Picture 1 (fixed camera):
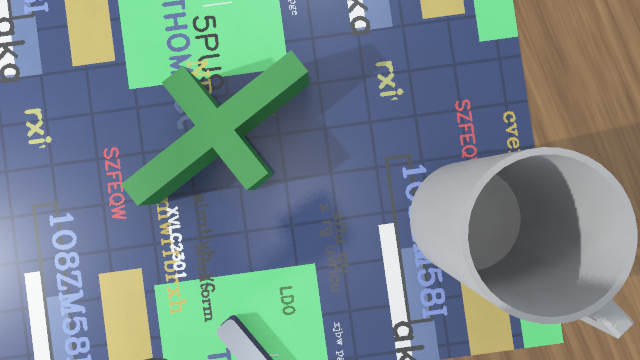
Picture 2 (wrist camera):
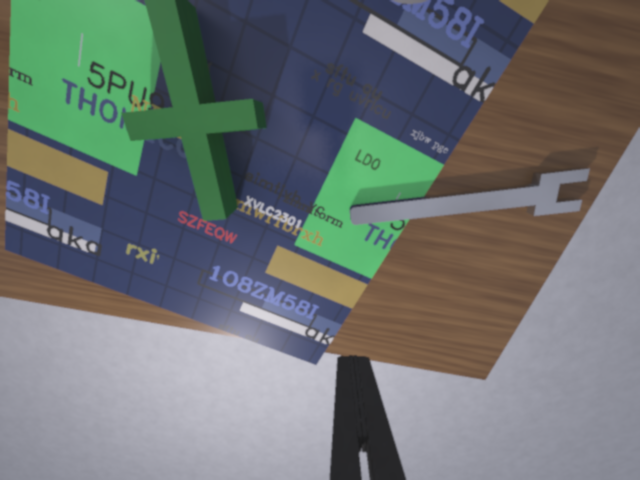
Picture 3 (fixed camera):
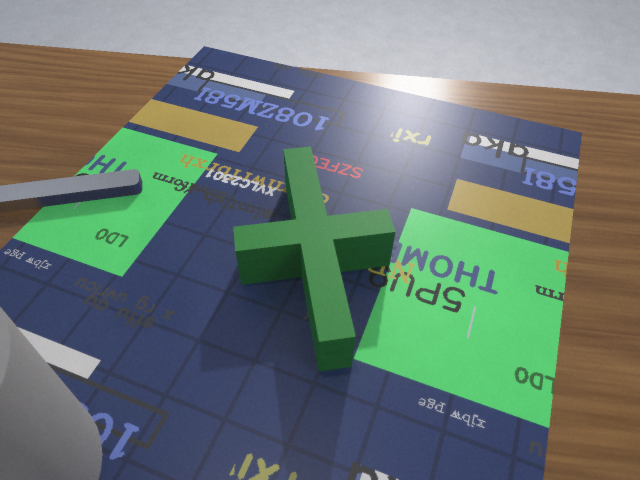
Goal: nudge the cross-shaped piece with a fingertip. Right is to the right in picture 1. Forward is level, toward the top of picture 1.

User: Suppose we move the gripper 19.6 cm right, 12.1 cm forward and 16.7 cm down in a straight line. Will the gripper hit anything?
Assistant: Yes
